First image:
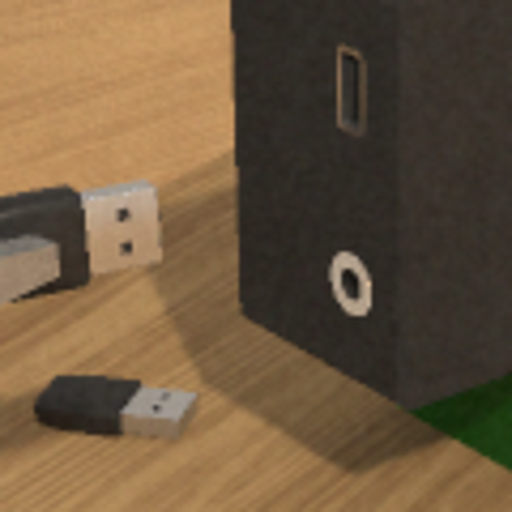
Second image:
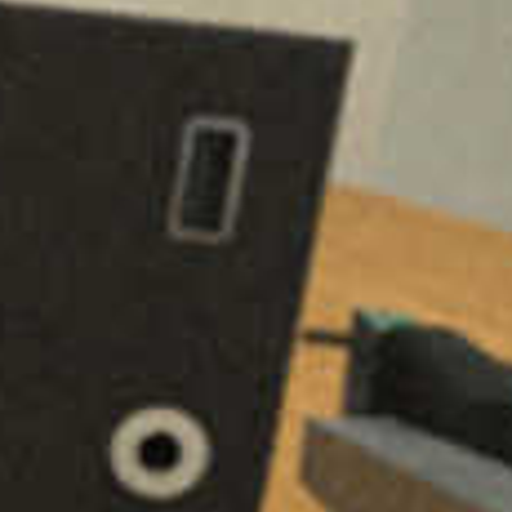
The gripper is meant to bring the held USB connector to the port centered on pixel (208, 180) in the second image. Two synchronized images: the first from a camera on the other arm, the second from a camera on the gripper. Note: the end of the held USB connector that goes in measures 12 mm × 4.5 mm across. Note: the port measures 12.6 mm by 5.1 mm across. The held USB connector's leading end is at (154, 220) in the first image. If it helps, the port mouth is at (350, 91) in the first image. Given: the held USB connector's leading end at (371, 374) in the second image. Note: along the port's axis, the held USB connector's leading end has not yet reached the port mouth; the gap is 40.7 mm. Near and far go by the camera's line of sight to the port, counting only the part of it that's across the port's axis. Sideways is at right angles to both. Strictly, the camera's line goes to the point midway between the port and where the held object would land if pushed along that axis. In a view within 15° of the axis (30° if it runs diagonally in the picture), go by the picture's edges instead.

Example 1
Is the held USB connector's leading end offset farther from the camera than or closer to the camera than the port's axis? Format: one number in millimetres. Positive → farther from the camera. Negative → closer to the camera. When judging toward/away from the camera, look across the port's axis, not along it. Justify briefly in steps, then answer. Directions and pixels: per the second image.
The second image: tip at (371, 374), port at (208, 180)
The first image: tip at (154, 220), port at (350, 91)
Let g be the gap along the axis, d the offset away from the second image's camera, and s the offset downward in the second image
s ≈ 8.7 mm
In the second image it looks 19.8 mm out along the axis: 0.31 g + 0.95 d - 0.08 s = 19.8
In the first image it looks 33.4 mm out along the axis: 0.82 g - 0.4 d + 0.42 s = 33.4
Solving: g = 40.4 mm, d = 8.4 mm
Answer: 8.4

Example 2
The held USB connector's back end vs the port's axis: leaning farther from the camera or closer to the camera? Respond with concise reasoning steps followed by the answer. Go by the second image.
Tip at (371, 374)
10 mm back along its center line: (404, 408)
If it were straight, that would be at (424, 410)
The difference has a component of 17.0 px closer to the camera
At about 12.5 px/mm, that's 17.0 / 12.5 = 1.4 mm
Its back end leans asin(1.4 / 10) = 8° that way, so its tip points farther from the camera
Answer: closer

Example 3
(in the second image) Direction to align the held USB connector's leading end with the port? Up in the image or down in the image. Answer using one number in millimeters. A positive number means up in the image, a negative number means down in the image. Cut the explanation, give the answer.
8.7

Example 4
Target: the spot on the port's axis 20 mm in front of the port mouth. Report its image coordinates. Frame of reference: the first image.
(248, 115)

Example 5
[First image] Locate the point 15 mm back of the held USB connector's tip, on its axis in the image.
(59, 239)

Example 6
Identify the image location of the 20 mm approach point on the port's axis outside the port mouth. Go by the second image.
(265, 206)

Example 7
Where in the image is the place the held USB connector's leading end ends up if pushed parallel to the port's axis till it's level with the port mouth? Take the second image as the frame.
(228, 276)

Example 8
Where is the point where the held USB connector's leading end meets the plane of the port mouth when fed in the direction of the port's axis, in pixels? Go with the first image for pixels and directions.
(366, 164)

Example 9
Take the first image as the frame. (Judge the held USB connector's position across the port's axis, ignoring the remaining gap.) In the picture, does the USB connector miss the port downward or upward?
It misses downward in the picture.

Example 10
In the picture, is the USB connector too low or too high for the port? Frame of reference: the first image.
It's too low in the picture.

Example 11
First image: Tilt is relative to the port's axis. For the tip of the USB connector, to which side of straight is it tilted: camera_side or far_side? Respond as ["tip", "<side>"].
["tip", "camera_side"]

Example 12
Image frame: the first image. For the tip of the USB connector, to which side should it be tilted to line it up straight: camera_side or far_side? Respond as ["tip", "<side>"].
["tip", "far_side"]
